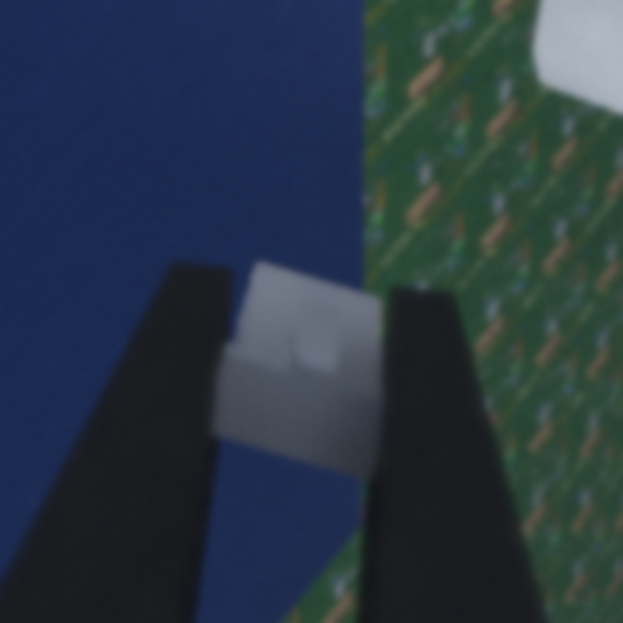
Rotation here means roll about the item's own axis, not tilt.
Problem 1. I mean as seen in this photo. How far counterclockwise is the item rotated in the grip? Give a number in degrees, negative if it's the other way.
-11

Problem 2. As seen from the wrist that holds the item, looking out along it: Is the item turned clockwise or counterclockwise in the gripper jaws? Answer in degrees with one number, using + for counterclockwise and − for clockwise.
-11

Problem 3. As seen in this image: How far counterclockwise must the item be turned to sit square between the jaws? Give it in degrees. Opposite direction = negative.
11
